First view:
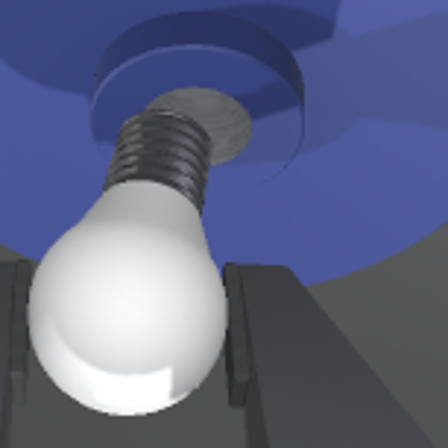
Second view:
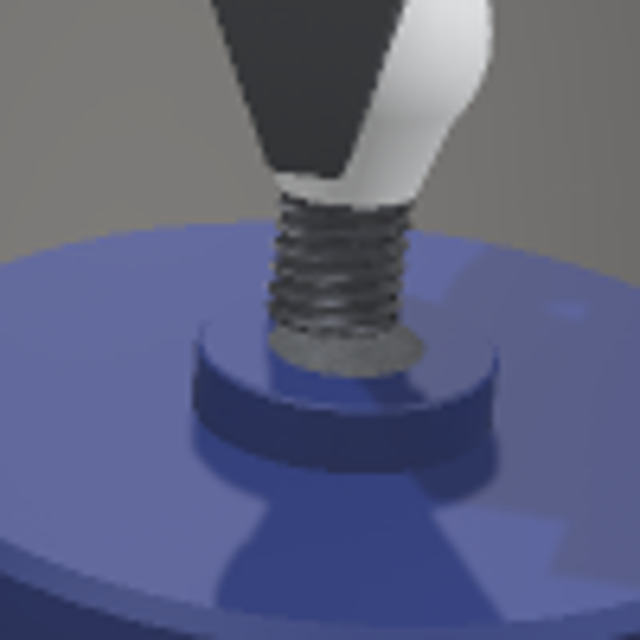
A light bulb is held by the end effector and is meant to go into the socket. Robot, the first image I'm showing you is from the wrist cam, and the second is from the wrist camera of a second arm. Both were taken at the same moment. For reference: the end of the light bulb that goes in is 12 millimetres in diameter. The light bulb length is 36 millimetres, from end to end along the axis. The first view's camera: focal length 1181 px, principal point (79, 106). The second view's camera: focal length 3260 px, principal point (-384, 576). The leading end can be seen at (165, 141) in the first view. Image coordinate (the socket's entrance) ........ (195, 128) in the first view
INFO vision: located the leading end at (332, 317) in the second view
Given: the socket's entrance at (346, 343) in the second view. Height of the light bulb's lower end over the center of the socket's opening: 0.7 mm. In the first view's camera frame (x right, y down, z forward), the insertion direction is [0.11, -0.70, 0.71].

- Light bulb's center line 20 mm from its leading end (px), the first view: (136, 272)
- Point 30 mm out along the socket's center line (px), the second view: (379, 15)
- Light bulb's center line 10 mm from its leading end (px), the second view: (344, 208)
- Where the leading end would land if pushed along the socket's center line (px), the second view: (331, 324)
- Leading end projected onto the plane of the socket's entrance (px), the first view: (165, 137)

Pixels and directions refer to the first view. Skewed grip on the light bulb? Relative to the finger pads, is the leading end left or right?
Right

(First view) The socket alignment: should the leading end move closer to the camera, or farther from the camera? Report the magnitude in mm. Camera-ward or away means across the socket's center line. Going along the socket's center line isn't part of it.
2.0 mm closer

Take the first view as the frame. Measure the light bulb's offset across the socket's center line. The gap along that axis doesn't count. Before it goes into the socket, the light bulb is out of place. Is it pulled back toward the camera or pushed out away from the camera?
Pushed out

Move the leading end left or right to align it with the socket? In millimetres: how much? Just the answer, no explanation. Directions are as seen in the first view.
3.5 mm right

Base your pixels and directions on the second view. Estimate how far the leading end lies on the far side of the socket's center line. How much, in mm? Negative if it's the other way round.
3.8

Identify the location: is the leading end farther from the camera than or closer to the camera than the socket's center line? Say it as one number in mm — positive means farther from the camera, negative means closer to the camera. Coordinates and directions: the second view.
3.8
